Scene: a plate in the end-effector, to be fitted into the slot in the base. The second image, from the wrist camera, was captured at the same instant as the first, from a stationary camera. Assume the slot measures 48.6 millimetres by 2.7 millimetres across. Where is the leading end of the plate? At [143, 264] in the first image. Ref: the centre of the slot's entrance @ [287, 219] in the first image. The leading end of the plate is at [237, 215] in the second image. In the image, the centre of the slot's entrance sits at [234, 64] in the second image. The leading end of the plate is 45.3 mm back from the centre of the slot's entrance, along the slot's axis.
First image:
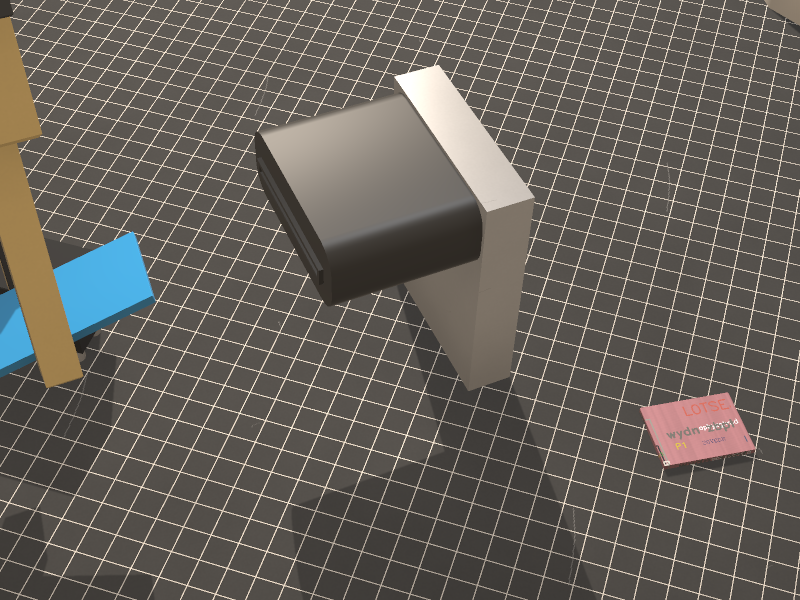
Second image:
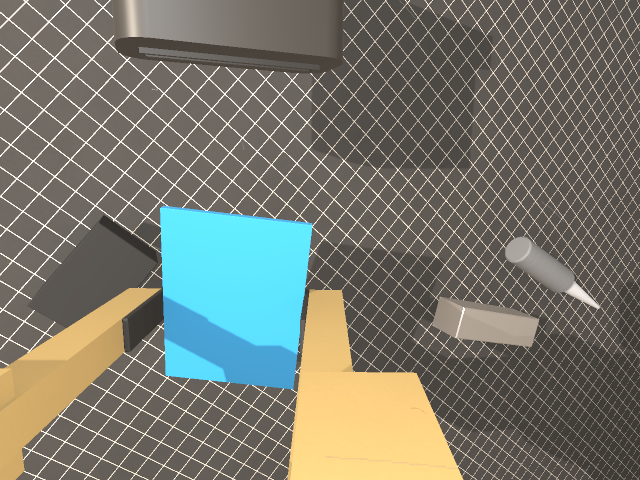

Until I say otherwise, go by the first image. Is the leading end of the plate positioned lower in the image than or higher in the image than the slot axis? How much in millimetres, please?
Lower, 0.8 mm
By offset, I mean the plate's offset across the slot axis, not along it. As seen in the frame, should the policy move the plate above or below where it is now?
Above
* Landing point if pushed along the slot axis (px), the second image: [233, 64]
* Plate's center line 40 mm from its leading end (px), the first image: [20, 324]
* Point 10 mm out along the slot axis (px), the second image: [235, 99]
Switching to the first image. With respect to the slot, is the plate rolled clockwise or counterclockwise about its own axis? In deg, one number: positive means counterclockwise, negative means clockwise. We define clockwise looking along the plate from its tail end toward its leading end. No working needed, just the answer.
+23
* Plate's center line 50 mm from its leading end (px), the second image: [231, 343]
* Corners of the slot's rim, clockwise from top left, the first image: [259, 166], [316, 270], [316, 277], [259, 172]
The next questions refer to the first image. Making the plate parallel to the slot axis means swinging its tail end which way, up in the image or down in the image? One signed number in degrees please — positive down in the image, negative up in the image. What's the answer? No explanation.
-9
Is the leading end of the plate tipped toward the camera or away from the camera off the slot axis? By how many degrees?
Toward, 11°
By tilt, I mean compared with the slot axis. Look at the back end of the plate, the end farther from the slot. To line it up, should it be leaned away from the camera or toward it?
Toward it
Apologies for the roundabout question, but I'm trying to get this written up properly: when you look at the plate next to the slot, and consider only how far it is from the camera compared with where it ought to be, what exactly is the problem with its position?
It's too far from the camera
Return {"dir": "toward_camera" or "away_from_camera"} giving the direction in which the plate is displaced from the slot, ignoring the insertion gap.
{"dir": "away_from_camera"}
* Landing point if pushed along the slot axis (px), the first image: [287, 222]
